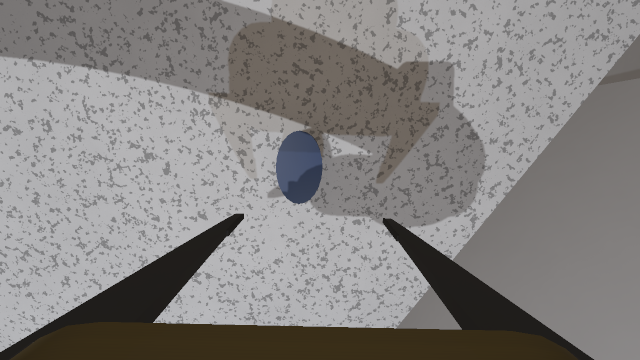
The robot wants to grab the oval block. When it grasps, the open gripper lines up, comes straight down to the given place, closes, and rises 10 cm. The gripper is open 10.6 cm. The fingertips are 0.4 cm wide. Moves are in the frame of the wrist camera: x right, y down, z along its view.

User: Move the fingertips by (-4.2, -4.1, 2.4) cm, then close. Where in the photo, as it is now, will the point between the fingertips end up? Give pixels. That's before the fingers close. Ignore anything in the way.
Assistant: (266, 166)

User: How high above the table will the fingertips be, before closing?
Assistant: 1.3 cm

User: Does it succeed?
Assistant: Yes.

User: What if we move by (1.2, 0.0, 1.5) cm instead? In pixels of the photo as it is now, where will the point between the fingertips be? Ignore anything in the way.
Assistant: (329, 214)
